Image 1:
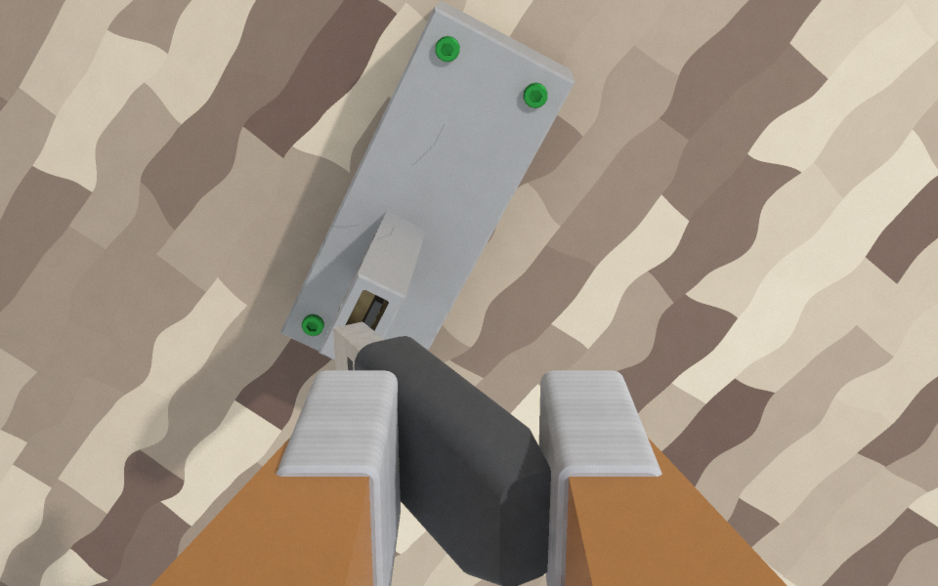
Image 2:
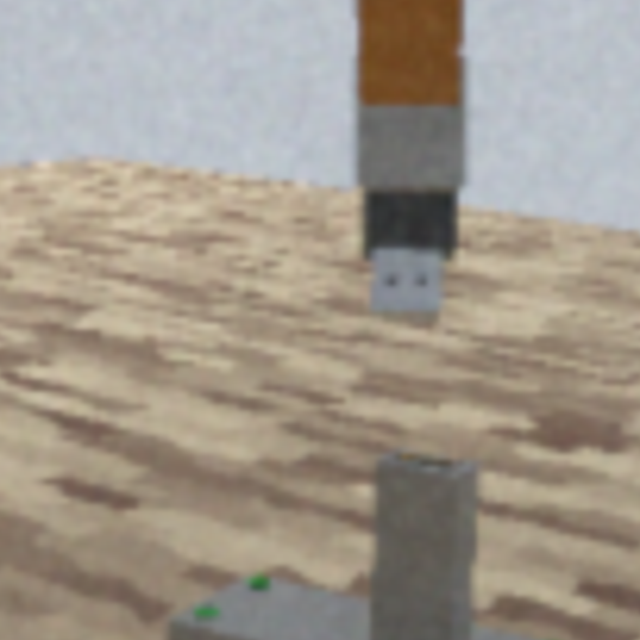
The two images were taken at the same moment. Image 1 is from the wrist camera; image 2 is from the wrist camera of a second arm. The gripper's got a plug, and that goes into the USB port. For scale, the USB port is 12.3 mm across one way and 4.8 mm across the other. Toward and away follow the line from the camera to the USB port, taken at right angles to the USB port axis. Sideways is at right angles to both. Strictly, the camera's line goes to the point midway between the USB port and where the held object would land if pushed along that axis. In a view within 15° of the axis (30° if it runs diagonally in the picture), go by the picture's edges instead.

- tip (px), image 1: (350, 364)
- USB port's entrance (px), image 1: (361, 325)
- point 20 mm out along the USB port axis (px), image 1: (339, 380)
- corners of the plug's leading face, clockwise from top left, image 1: (332, 327), (363, 320), (367, 399), (337, 406)
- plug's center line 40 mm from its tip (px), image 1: (502, 506)
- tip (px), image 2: (405, 317)
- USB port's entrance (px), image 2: (428, 461)
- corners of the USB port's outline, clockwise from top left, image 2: (390, 458), (403, 452), (465, 463), (453, 470)
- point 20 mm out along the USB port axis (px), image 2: (433, 350)
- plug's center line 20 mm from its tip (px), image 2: (409, 212)
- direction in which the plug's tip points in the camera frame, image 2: [0.01, 0.96, -0.28]
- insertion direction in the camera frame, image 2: [-0.08, 0.96, 0.27]
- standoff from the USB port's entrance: 25 mm
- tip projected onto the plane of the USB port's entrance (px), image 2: (399, 455)
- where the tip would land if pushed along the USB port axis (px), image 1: (376, 297)
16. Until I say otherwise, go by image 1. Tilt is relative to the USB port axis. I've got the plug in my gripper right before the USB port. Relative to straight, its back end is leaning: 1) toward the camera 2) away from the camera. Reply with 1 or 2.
1
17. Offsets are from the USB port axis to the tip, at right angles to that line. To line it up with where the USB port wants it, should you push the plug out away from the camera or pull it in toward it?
Push out
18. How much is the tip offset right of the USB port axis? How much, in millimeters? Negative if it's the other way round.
1
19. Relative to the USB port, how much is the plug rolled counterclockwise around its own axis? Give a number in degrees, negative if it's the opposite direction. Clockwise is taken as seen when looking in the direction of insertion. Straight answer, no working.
27
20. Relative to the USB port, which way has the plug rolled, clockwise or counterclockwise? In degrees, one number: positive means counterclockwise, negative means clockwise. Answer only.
27
